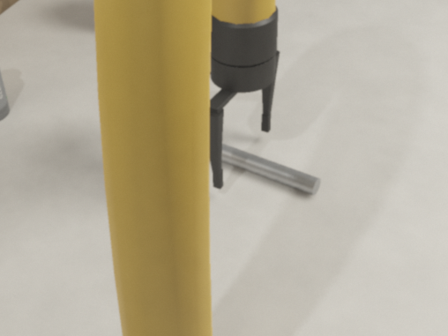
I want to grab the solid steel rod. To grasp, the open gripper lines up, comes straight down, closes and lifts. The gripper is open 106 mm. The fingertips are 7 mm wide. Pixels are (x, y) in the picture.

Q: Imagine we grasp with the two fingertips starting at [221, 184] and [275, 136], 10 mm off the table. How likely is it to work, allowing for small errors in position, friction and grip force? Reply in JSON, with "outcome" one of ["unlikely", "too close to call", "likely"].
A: {"outcome": "too close to call"}
